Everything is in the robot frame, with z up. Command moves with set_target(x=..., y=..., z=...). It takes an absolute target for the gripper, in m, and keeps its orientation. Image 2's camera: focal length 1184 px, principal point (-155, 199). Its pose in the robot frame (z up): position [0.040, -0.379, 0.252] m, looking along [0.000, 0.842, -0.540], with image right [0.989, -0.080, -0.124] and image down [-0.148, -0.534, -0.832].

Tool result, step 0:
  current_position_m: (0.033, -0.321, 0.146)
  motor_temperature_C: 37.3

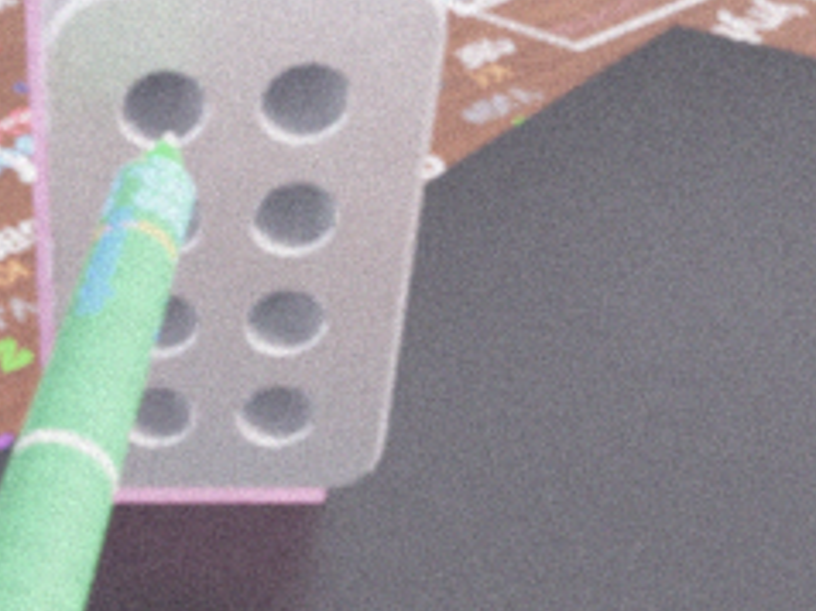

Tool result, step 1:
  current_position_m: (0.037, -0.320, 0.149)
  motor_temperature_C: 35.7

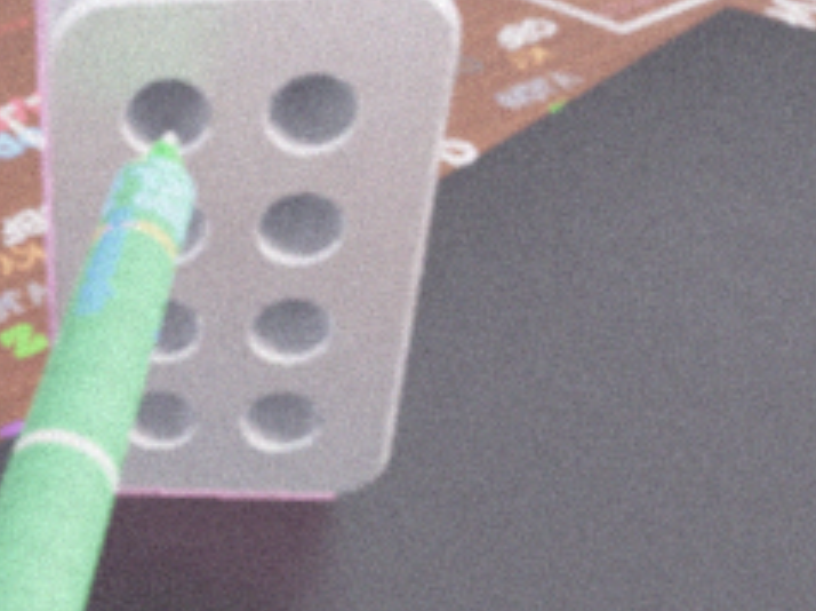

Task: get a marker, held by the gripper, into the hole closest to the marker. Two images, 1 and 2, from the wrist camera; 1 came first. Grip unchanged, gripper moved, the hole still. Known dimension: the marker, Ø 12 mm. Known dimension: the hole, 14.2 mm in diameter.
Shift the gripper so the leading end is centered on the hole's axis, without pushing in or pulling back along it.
set_target(x=0.037, y=-0.320, z=0.149)
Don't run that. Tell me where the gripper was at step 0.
(0.033, -0.321, 0.146)
